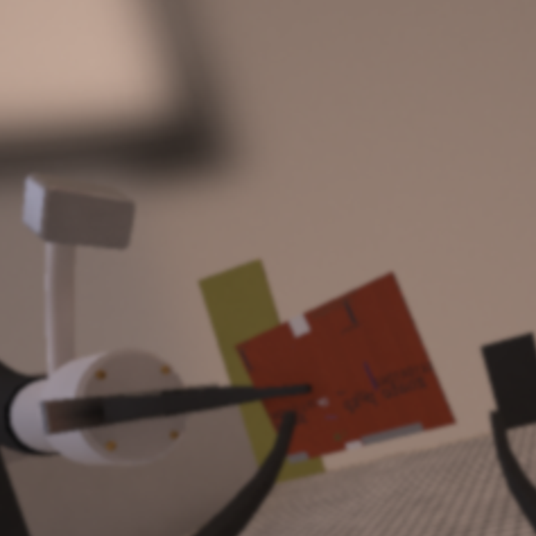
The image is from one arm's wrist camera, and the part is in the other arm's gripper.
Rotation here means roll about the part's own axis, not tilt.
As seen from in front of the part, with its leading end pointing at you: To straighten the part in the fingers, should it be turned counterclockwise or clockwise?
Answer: clockwise
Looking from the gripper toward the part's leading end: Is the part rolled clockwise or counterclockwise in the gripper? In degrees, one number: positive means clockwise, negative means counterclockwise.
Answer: +15.4
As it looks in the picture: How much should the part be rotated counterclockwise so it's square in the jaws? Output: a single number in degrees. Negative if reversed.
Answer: -15.4
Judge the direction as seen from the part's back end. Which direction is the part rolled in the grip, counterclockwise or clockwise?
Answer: clockwise
